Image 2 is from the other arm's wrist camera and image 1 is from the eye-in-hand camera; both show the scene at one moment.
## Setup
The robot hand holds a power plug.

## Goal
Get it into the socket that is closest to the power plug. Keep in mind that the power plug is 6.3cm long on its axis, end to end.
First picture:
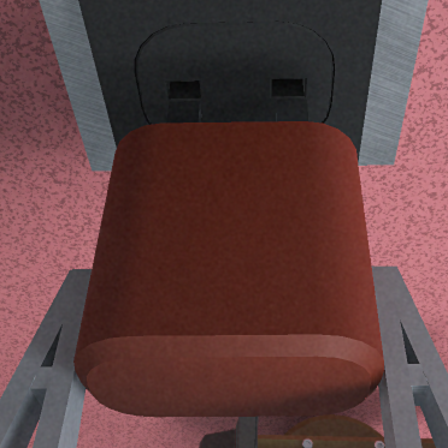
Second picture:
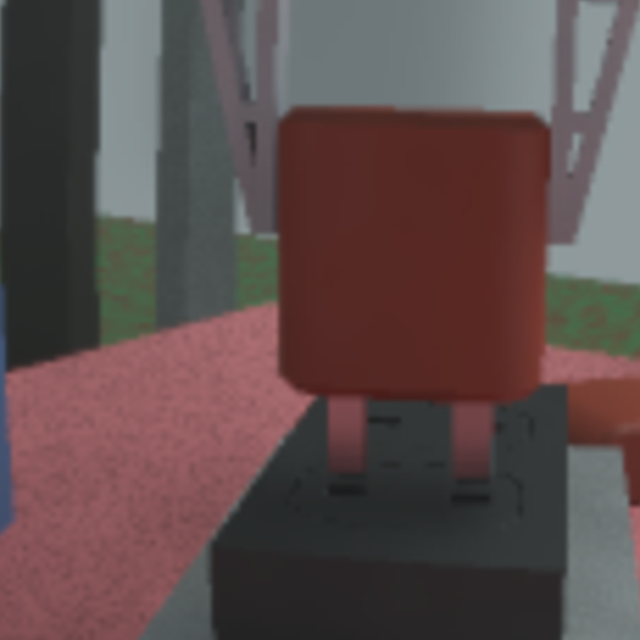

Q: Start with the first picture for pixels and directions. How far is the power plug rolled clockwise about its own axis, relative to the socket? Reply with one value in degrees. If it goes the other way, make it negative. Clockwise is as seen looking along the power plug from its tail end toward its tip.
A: 0
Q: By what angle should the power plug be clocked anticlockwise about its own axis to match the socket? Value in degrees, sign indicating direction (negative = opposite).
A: 0
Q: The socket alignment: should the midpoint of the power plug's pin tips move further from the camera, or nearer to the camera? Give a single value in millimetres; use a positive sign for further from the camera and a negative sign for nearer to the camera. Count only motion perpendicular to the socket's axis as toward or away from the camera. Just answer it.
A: -1.1
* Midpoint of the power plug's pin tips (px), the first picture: (238, 106)
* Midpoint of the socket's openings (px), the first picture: (235, 90)
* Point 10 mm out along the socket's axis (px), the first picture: (235, 122)
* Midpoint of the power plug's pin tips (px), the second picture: (410, 475)
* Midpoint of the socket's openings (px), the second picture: (407, 494)
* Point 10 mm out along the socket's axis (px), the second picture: (408, 440)
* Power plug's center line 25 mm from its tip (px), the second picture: (411, 335)
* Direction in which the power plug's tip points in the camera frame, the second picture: [-0.04, 0.99, 0.13]
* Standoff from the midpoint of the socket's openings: 4.0 mm
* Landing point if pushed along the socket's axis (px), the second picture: (410, 496)
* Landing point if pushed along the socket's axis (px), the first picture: (238, 93)
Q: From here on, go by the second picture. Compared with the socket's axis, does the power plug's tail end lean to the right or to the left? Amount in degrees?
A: 1° left
